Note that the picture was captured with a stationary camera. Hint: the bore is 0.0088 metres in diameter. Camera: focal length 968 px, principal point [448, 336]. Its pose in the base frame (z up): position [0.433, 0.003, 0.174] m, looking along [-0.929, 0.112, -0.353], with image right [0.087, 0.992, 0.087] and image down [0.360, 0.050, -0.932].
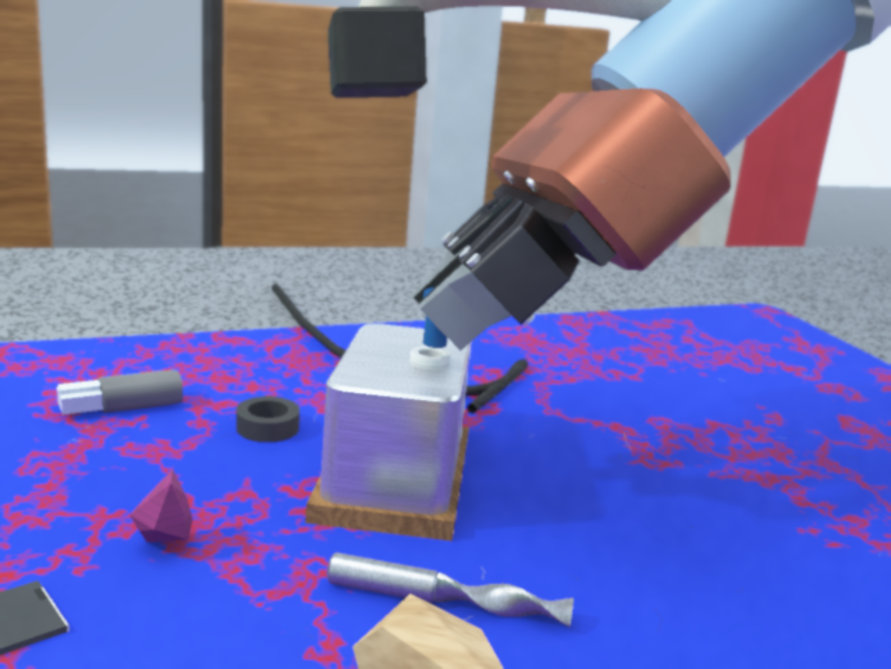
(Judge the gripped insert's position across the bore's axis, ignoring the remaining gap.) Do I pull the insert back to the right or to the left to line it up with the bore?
left
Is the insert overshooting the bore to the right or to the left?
right
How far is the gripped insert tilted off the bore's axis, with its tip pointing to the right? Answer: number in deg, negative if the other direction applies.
-2
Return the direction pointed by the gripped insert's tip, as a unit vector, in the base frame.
[-0.03, -0.03, -1.00]
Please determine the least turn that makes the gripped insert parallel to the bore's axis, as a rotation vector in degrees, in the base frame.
[1, -6, 0]
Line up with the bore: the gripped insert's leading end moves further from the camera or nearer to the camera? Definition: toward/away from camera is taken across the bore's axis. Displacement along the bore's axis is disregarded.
further
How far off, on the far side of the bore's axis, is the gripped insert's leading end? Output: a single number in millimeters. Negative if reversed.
-7.1
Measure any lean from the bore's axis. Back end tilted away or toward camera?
toward
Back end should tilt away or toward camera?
away
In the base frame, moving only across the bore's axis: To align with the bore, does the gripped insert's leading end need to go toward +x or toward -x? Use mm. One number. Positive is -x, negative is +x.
7.1
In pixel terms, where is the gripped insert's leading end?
[434, 343]
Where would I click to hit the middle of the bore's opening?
[431, 352]
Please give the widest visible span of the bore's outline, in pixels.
25 px
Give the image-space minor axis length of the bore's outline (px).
7 px
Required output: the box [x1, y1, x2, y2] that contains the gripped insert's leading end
[422, 338, 446, 348]
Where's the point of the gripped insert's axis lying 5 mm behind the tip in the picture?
[436, 330]
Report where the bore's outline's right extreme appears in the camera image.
[443, 353]
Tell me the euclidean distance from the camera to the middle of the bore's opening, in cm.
34.0 cm
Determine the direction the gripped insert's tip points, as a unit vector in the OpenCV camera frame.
[-0.12, 0.92, 0.38]
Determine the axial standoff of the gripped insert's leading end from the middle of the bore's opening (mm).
5.5 mm
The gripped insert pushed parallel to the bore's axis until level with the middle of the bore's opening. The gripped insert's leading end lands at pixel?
[433, 358]
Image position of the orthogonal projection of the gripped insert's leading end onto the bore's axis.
[432, 337]
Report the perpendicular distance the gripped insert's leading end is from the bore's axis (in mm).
7.1 mm
